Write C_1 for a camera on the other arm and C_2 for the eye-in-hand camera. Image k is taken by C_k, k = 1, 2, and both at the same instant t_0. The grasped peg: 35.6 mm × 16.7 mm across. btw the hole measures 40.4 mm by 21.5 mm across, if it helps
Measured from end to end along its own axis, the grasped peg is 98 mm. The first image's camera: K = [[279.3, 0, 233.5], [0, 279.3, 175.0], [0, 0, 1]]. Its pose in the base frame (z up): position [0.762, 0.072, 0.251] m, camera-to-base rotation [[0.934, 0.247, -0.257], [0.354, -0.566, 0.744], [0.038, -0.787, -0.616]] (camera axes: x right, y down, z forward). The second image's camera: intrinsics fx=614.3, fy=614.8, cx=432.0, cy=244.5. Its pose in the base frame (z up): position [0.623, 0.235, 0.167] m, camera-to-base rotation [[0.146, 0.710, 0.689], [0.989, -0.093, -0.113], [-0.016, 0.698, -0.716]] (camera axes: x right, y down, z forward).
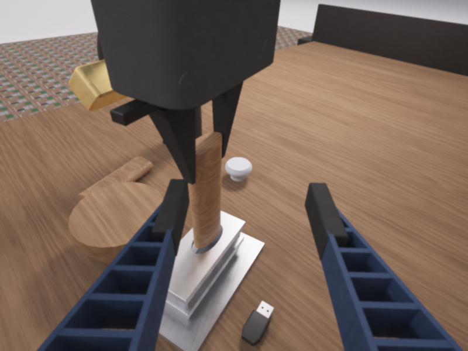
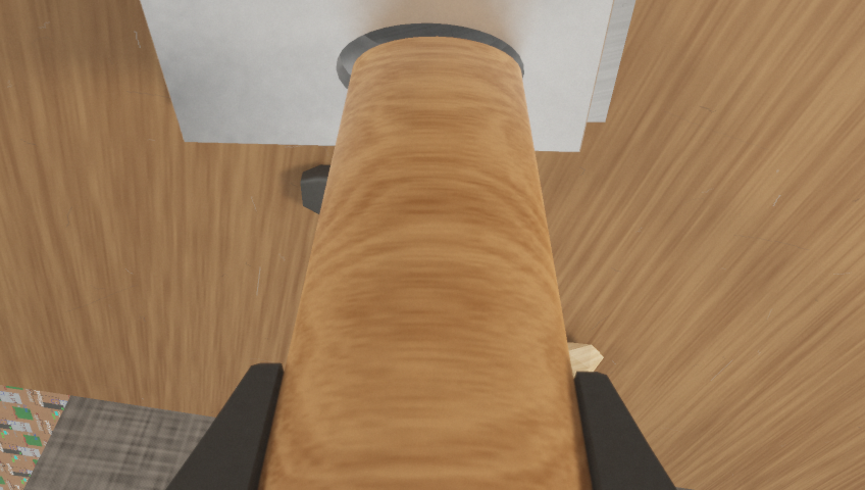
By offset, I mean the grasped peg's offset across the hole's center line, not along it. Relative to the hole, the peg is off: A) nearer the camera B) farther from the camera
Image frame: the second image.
A
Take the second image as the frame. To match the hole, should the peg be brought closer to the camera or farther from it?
Farther
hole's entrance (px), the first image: (207, 237)
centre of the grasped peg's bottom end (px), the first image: (207, 234)
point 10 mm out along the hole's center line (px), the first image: (207, 230)
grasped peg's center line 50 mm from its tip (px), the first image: (206, 193)
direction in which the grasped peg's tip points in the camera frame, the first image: [-0.04, 0.79, 0.62]
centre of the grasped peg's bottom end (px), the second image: (436, 74)
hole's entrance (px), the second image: (430, 71)
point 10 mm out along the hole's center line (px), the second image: (429, 95)
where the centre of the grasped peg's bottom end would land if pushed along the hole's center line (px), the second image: (437, 67)
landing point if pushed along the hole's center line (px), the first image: (207, 236)
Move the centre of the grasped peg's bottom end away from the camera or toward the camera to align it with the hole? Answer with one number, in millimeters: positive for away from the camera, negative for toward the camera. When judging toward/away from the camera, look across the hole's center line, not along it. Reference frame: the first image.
-1.7
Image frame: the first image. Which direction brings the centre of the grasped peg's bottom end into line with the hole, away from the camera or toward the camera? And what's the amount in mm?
toward, 1.7 mm
